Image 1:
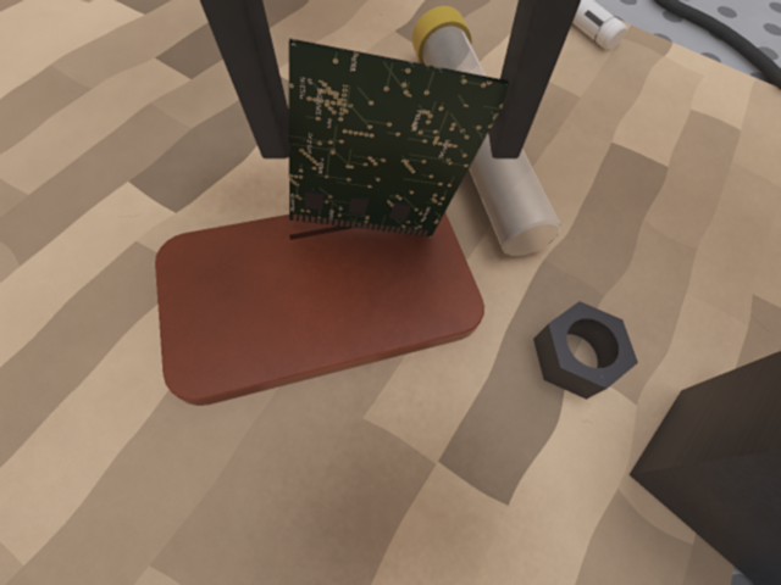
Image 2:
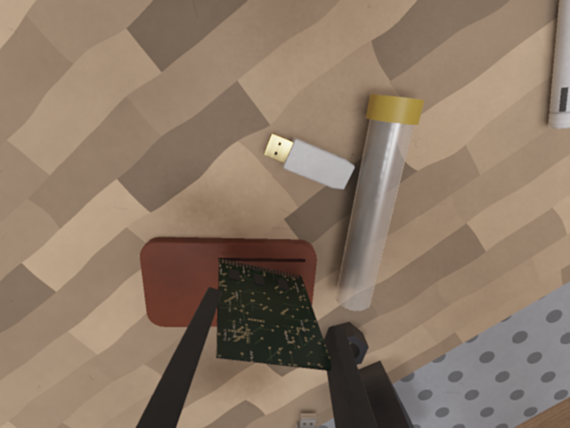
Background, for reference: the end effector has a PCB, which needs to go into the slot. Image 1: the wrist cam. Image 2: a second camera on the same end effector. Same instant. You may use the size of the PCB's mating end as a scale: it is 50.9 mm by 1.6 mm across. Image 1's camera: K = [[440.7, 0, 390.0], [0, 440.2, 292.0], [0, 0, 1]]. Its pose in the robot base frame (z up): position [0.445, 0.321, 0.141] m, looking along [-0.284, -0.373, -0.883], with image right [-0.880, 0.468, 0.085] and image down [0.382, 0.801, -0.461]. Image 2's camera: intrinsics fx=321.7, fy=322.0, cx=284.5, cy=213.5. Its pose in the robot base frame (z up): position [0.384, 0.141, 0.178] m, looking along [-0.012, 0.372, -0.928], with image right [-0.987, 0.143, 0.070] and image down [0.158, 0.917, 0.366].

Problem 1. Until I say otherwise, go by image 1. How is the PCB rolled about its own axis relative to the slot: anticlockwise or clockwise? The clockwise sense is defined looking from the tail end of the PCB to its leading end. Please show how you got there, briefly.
Across its leading end, its midline runs from (291, 218) to (429, 235)
Matched to the slot, that would run from (291, 236) to (426, 218)
So it's rolled about 17° clockwise
Answer: Clockwise
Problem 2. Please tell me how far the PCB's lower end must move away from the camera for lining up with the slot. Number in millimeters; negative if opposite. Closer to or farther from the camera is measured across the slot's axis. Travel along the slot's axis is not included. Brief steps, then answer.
Image 1: leading end at (362, 227), slot at (360, 224)
Image 2: leading end at (261, 268), slot at (262, 259)
Let g be the gap along the axis, d the offset away from image 1's camera, and s the offset to the right in image 1
s ≈ 0.7 mm
In image 1 it looks -1.1 mm out along the axis: 0.59 g + 0.81 d = -1.1
In image 2 it looks 4.8 mm out along the axis: 0.49 g - 0.82 d + 0.29 s = 4.8
Solving: g = 3.2 mm, d = -3.7 mm
Answer: 3.7
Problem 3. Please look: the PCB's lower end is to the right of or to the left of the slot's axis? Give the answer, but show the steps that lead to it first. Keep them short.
Leading end at (362, 227), slot at (360, 224)
Gap along the axis ≈ 3.2 mm
Pushed straight in, it lands at (362, 232)
Its miss has a component of 2.1 px to the right
Scale that way ≈ 2.76 px/mm
Offset = 2.1 / 2.76 = 0.8 mm
Answer: Right
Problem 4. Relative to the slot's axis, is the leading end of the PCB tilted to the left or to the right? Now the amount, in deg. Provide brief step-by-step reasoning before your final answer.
Leading end at (362, 227)
50 mm back along its center line: (391, 120)
If it were straight, that would be at (368, 111)
The difference has a component of 23.4 px to the right
At about 3.93 px/mm, that's 23.4 / 3.93 = 6.0 mm
Its tail end leans asin(6.0 / 50) = 7° that way, so its leading end points to the left
Answer: Left, 7 deg
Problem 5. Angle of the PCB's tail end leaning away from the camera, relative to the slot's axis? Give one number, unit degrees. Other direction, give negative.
-2
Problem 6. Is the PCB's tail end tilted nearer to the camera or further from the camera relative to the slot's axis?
Nearer
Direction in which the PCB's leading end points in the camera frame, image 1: [-0.20, 0.42, 0.89]
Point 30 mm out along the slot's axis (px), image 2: (262, 289)
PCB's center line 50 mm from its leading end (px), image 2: (272, 332)
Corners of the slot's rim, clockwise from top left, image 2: (218, 257), (305, 258), (305, 262), (218, 261)
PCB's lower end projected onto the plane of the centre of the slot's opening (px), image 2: (261, 265)
